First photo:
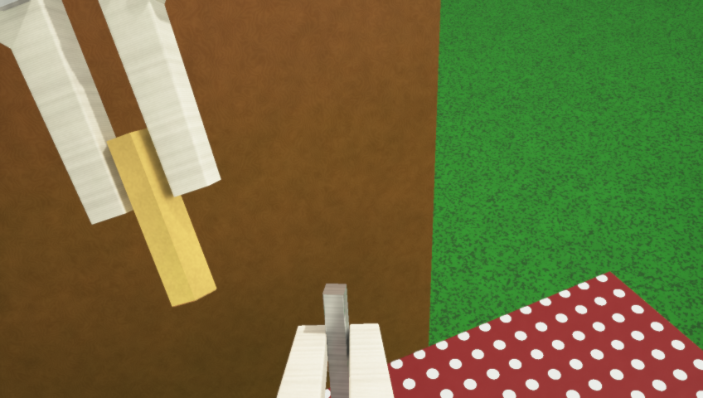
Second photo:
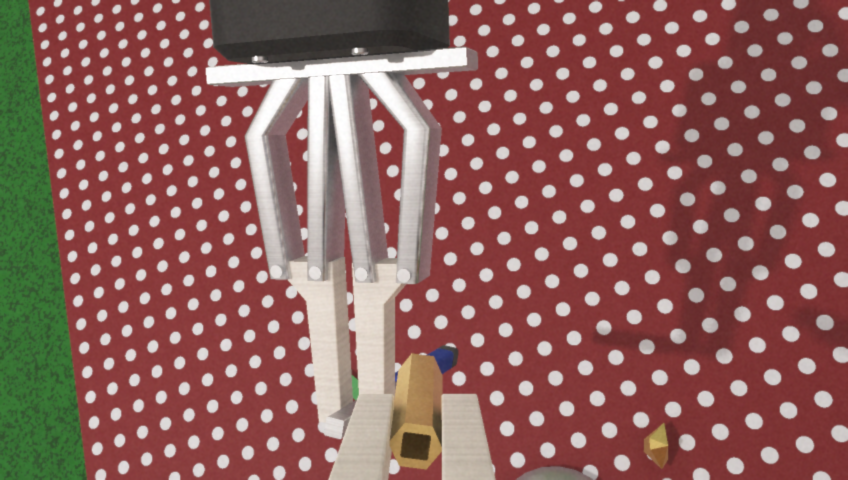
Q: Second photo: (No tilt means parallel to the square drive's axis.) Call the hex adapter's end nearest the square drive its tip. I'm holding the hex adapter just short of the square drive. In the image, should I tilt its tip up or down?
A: Down

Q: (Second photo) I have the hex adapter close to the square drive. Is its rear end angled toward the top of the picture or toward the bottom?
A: Bottom

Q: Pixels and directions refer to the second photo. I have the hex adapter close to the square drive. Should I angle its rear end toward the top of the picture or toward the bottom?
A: Top

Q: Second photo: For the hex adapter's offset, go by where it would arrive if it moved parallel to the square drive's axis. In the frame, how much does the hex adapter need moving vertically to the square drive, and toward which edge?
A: 23.2 mm, toward the bottom edge

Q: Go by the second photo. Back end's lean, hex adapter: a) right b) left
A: a

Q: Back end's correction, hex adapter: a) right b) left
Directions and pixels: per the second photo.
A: b

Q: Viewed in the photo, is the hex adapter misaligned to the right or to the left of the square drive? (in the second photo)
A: Right

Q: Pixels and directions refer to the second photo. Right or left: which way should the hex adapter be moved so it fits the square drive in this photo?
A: left

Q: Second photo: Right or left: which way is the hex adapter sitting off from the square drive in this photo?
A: right
